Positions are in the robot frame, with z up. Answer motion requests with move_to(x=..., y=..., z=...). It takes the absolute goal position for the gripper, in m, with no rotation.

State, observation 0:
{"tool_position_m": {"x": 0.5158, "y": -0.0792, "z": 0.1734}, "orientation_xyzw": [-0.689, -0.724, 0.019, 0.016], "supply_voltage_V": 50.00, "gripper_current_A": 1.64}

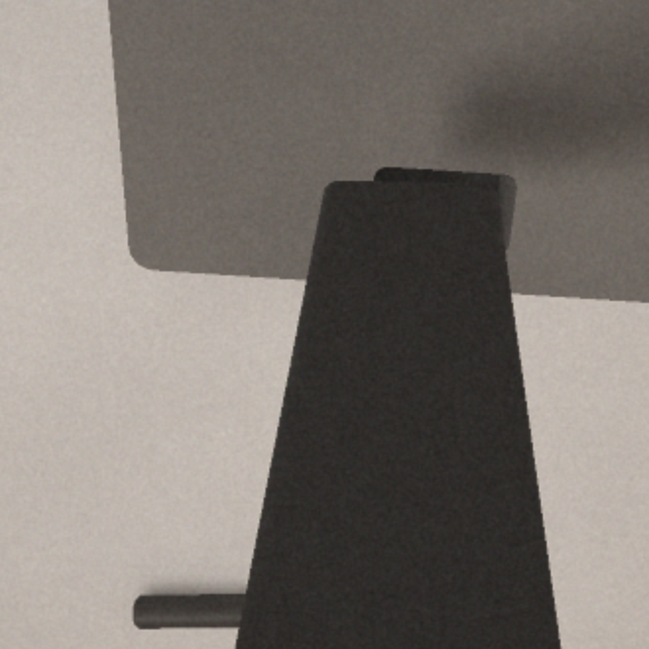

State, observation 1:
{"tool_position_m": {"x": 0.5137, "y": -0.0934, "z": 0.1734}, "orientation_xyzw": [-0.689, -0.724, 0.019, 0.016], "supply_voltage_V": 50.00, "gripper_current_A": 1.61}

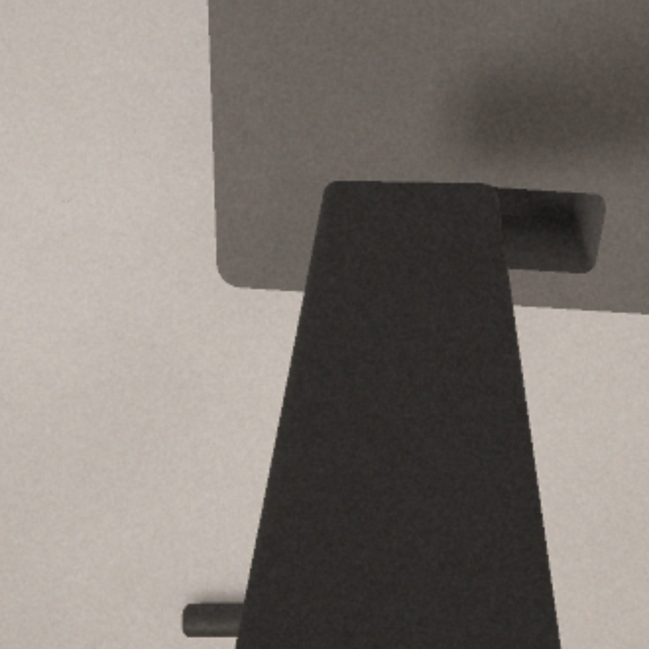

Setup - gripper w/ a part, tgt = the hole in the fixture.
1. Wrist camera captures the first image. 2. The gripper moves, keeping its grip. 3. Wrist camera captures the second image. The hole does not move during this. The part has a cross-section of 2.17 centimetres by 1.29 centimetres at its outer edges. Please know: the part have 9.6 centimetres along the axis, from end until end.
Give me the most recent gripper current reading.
1.61 A

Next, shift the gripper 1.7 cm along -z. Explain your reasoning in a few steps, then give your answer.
Now at {"x": 0.5137, "y": -0.0934, "z": 0.1734}
Move by {"x": 0.0000, "y": 0.0000, "z": -0.0170}
x: 0.5137 + 0.0000 = 0.5137
y: -0.0934 + 0.0000 = -0.0934
z: 0.1734 - 0.0170 = 0.1564
=> move_to(x=0.5137, y=-0.0934, z=0.1564)

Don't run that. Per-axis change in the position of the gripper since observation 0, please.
{"x": -0.0021, "y": -0.0142, "z": 0.0000}

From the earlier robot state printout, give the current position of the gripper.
{"x": 0.5137, "y": -0.0934, "z": 0.1734}
